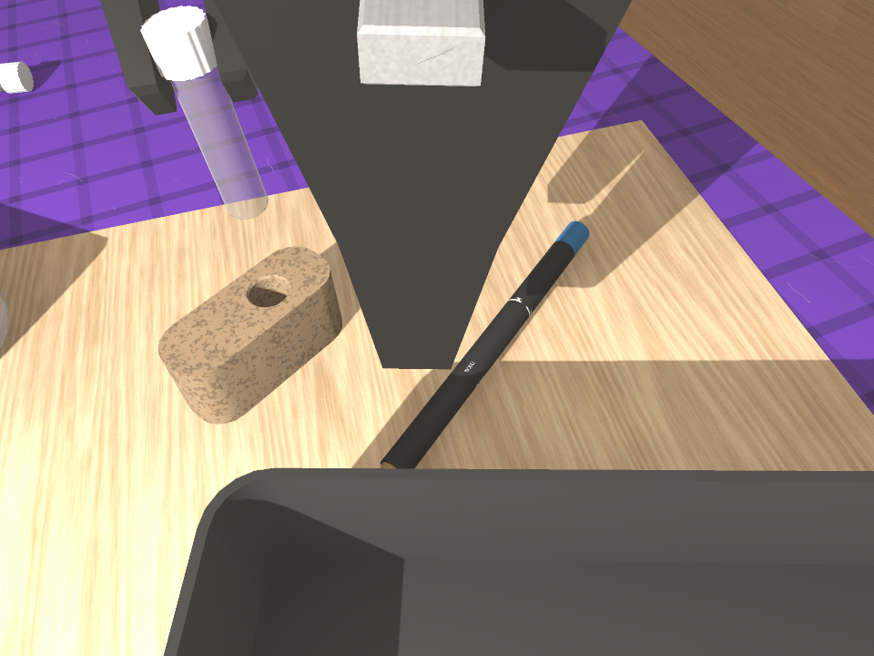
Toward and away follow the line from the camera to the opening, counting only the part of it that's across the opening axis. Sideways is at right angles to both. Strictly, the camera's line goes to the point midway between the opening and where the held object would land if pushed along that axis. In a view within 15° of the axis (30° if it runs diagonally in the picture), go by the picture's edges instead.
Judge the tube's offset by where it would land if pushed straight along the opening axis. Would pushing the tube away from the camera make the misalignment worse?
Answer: No

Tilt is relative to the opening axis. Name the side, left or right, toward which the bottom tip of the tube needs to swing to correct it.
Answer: left

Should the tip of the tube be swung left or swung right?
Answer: It should be swung left.

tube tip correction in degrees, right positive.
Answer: -3

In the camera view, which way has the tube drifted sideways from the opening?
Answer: To the right

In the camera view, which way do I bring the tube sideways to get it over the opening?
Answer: To the left
